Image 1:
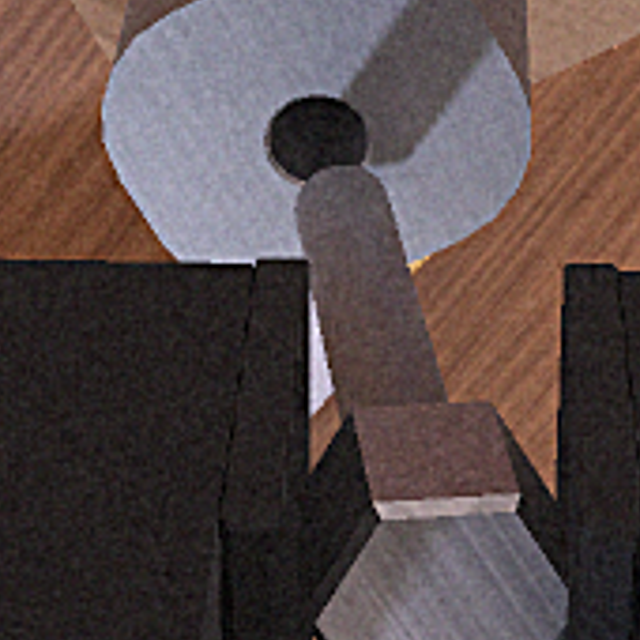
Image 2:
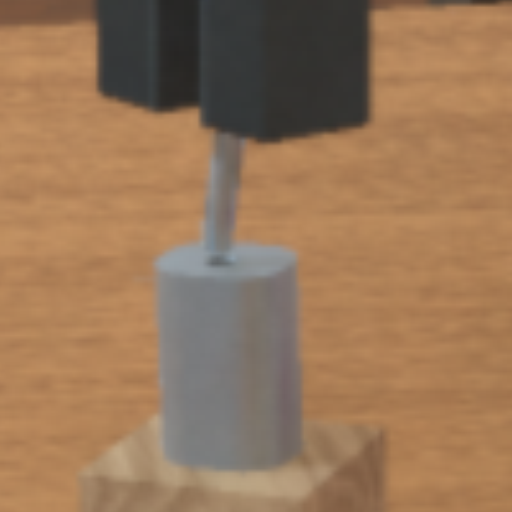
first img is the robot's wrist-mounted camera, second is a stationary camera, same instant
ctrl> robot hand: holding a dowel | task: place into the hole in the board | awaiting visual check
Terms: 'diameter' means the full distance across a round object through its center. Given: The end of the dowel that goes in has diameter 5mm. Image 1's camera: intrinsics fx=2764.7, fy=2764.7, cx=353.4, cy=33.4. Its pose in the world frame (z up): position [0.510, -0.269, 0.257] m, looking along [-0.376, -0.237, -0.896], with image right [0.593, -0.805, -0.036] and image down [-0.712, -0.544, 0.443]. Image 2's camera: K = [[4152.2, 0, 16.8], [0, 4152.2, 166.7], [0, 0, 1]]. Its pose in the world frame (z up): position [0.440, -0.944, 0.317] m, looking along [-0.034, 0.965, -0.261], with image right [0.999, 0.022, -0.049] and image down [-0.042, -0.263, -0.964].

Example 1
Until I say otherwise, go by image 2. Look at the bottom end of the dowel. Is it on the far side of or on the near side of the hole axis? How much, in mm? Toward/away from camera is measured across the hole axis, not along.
near side, 2.4 mm

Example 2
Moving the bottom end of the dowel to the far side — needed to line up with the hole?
yes

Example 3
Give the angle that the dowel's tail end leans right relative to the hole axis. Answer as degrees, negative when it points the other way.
8

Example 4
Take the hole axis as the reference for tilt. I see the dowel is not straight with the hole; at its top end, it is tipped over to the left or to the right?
It is tipped to the right.

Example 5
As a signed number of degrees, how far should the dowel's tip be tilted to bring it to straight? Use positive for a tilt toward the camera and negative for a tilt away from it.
+5°

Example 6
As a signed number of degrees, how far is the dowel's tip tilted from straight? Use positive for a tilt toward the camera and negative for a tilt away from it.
-5°

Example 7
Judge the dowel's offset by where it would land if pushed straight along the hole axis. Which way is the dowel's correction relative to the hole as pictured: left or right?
Right

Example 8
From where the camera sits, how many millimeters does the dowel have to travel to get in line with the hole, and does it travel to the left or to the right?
0.9 mm, to the right
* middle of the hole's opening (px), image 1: x=318, y=142
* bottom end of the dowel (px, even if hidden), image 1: x=341, y=205
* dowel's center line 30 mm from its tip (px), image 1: x=419, y=509
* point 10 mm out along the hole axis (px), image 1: x=309, y=238
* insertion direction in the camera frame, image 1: [0.04, -0.44, 0.90]
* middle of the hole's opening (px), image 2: x=222, y=260
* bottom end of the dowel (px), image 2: x=216, y=248
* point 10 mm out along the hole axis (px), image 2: x=220, y=200
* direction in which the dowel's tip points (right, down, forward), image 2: [-0.10, 0.94, 0.34]
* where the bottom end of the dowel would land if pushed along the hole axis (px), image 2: x=216, y=265
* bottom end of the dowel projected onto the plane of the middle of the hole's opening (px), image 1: x=343, y=178

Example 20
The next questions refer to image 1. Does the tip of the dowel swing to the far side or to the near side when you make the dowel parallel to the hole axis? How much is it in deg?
near side, 5°

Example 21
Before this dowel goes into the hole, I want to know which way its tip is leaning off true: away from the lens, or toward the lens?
Away from the lens
